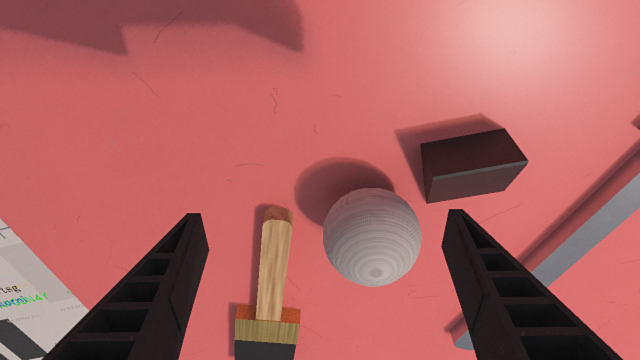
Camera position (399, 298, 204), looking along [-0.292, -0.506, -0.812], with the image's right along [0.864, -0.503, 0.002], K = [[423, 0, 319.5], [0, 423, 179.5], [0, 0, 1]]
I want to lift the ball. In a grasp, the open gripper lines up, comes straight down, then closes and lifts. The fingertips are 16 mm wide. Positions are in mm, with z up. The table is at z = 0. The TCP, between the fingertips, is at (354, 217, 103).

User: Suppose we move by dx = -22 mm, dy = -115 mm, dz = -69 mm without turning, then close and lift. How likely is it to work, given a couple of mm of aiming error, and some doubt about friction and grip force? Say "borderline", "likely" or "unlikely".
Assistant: unlikely

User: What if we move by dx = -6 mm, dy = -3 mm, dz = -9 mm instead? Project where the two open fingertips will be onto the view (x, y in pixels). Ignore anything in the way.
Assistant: (204, 226) and (425, 223)

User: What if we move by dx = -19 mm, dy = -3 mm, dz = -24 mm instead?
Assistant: (185, 213) and (385, 210)

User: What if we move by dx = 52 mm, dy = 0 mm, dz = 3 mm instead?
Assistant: (348, 171) and (625, 166)

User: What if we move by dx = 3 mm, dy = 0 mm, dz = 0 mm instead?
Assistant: (212, 228) and (453, 225)

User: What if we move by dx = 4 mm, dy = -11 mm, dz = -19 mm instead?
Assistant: (243, 211) and (452, 208)

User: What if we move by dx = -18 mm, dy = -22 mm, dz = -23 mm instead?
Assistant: (218, 243) and (408, 240)
